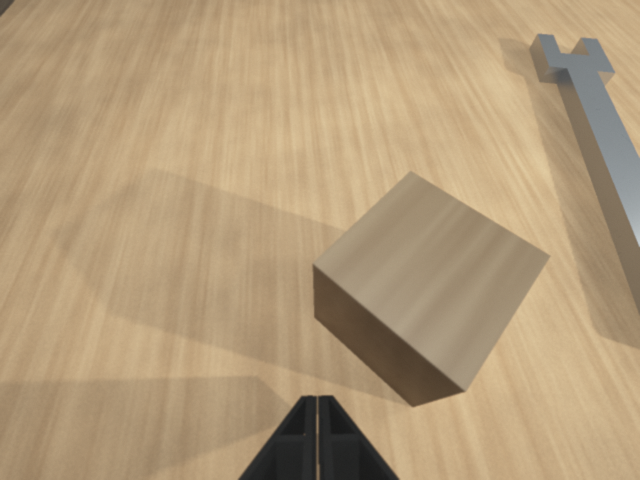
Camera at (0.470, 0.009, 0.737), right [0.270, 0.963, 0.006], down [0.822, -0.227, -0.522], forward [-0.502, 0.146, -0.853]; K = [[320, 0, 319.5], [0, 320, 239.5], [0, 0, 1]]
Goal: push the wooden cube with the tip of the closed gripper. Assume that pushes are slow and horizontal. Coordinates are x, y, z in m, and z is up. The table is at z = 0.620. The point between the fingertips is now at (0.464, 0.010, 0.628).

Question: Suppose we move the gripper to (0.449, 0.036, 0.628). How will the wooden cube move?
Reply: It slides along with almost no turn.
